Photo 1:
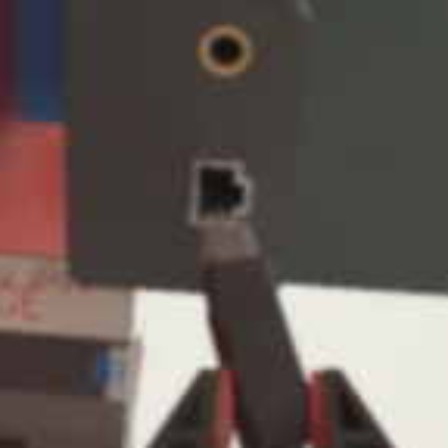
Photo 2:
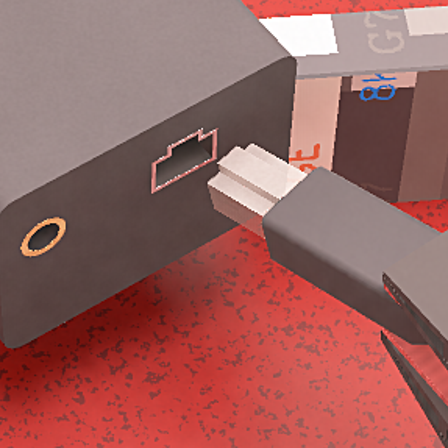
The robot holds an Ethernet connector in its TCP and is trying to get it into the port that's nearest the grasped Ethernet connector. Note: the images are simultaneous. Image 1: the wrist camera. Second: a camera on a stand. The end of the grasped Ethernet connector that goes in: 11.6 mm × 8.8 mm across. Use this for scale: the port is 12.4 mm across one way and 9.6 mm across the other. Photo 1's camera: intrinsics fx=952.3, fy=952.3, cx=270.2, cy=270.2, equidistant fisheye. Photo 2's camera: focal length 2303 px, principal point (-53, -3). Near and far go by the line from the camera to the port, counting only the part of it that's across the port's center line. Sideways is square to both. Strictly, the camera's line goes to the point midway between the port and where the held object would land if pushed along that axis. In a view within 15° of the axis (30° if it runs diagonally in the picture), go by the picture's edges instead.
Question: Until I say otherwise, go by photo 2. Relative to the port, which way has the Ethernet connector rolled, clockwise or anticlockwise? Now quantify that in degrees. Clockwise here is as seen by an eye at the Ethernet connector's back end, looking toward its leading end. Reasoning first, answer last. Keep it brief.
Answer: Across its leading end, its midline runs from (209, 195) to (254, 155)
Matched to the port, that would run from (209, 193) to (255, 157)
So it's rolled about 5° anticlockwise
So: Anticlockwise, 5°
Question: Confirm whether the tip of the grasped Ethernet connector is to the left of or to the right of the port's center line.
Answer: Right
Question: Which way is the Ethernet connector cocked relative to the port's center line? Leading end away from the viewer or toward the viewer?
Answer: Away
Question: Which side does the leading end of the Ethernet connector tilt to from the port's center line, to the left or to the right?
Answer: Left
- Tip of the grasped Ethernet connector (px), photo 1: (219, 235)
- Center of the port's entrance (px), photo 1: (215, 194)
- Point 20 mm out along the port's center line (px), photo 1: (210, 244)
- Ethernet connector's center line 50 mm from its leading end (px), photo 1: (279, 440)
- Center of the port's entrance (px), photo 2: (184, 160)
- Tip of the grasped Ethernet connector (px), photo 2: (232, 175)
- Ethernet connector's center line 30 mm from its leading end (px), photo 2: (360, 250)
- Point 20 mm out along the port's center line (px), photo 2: (250, 238)
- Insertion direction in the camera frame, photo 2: [-0.52, -0.63, 0.58]
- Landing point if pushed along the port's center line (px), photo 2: (205, 144)
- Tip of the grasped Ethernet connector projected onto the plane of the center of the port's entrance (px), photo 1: (221, 215)
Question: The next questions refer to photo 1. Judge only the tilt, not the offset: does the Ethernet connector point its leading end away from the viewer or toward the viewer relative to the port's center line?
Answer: Toward
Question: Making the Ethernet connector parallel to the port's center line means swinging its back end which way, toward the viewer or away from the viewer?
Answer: Toward
